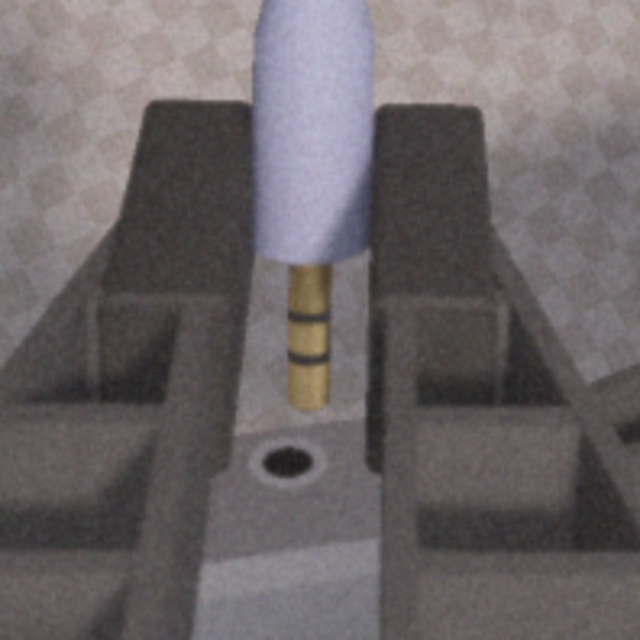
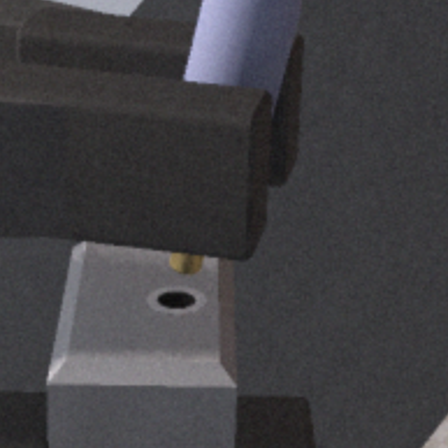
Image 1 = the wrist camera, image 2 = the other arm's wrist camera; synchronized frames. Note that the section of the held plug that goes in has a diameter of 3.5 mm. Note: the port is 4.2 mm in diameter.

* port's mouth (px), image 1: (287, 462)
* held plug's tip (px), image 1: (308, 406)
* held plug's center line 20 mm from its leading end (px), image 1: (312, 171)
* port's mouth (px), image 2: (176, 300)
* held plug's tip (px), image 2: (184, 269)
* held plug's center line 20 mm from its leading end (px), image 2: (227, 99)
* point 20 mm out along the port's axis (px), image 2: (179, 128)
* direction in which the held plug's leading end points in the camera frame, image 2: [-0.25, 0.86, 0.44]
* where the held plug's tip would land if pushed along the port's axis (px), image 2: (183, 308)
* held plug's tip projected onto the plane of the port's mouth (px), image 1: (308, 453)

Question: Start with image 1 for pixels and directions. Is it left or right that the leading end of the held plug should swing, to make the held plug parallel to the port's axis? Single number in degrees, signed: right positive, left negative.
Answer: 0

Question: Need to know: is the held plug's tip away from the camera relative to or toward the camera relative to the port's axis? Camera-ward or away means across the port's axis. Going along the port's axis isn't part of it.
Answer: away

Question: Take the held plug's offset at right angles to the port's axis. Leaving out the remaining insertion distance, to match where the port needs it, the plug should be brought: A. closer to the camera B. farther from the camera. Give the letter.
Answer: A

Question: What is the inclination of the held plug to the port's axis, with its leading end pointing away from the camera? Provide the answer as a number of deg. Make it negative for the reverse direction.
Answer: -12

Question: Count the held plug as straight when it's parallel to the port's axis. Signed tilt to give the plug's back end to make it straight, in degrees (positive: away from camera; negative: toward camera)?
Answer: -12°

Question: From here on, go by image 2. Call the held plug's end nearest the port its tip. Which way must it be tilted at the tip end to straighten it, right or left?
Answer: right

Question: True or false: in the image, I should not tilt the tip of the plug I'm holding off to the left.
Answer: True
